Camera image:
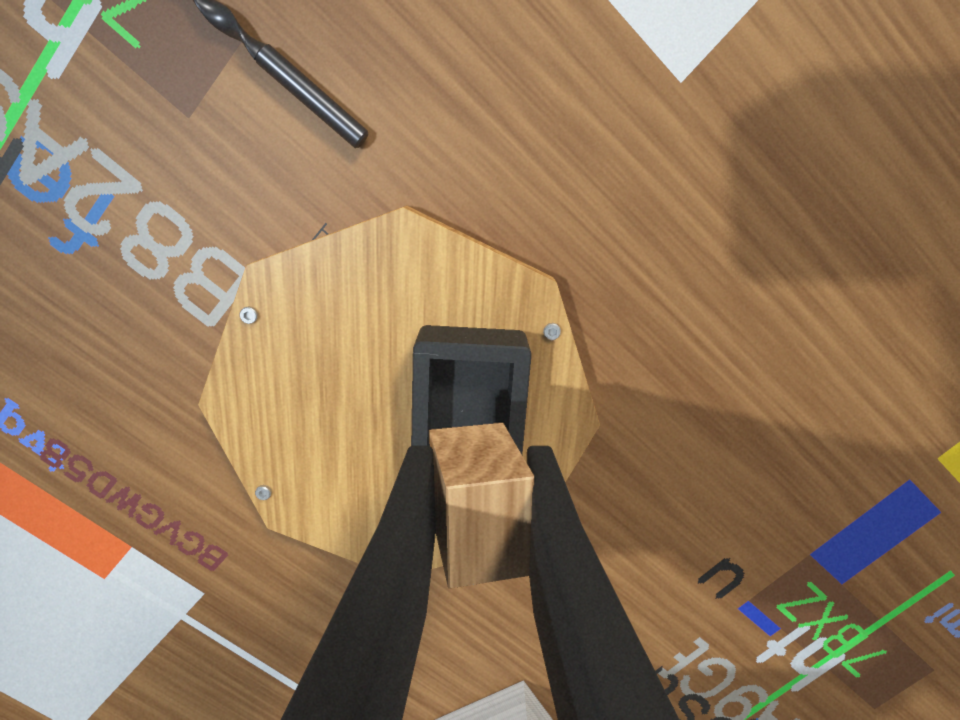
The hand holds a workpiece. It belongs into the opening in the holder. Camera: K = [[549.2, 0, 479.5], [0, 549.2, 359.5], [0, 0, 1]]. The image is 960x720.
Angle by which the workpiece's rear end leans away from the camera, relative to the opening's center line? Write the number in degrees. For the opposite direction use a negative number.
0
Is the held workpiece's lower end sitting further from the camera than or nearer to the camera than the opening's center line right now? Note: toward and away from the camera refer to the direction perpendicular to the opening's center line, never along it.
Further
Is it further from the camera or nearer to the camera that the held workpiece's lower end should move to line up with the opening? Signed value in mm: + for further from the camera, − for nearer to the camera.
-6
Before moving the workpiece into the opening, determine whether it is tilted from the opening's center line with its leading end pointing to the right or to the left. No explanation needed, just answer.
Left
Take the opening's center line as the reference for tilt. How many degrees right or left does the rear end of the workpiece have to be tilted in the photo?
12° left.
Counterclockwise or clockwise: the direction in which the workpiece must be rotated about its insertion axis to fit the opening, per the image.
clockwise
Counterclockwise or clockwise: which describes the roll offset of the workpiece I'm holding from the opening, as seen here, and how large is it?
Counterclockwise, 3°.
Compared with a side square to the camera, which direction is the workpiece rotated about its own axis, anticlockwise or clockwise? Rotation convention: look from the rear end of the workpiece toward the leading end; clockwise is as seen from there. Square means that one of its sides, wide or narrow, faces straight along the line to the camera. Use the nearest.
Clockwise
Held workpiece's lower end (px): (466, 470)
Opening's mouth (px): (469, 410)
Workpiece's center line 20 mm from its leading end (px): (489, 530)
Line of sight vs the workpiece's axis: 33°
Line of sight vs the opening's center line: 24°
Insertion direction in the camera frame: [0.00, -0.32, 0.95]
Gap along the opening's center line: 17 mm
